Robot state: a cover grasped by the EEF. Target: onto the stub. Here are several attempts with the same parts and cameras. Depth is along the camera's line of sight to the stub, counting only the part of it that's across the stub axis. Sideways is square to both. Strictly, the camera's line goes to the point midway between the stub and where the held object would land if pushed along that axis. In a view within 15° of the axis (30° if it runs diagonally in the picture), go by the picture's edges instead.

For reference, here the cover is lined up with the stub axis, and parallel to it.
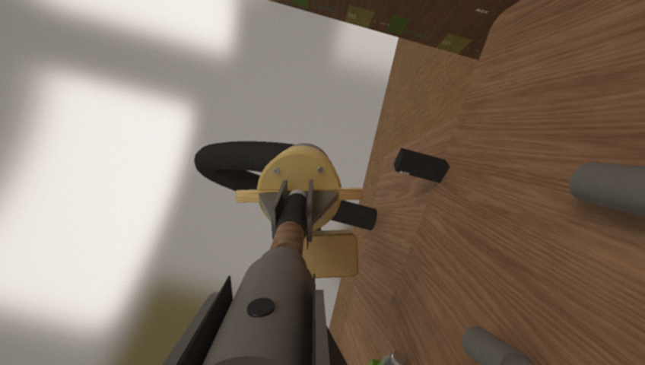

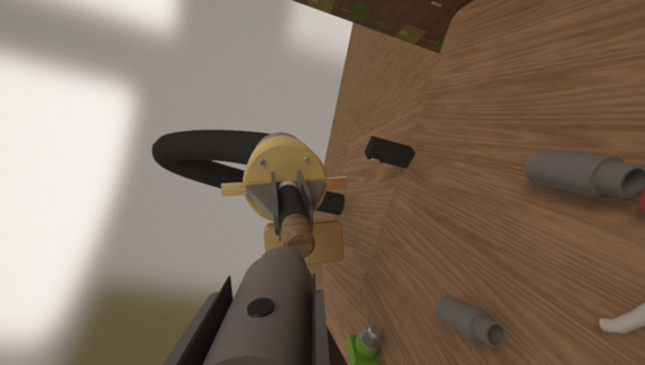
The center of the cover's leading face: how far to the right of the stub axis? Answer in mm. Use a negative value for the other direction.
-8.1
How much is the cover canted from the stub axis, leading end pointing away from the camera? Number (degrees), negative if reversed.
4
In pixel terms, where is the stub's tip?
(299, 246)
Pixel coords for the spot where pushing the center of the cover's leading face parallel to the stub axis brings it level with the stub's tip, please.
(280, 249)

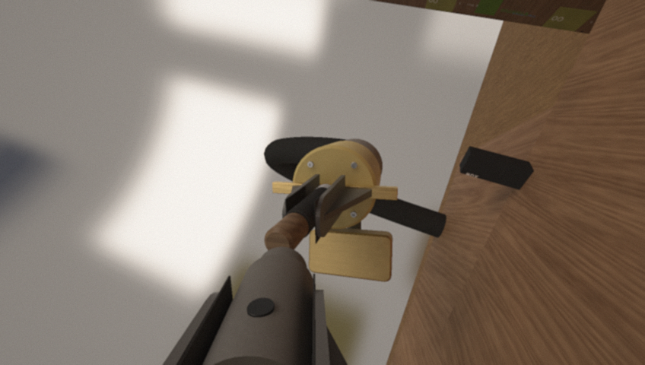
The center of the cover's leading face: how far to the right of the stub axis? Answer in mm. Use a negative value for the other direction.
7.9
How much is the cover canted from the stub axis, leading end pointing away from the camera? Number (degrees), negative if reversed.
11
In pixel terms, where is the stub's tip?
(277, 244)
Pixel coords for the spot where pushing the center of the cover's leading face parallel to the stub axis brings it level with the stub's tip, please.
(294, 254)
